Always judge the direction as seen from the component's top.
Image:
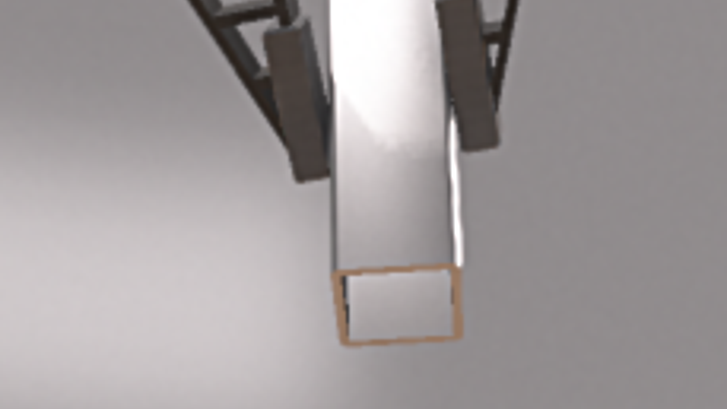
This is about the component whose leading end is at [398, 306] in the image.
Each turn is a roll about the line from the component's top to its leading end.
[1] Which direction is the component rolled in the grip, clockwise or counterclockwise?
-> counterclockwise
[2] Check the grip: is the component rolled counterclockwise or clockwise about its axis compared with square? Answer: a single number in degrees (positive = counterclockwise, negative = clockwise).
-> 10
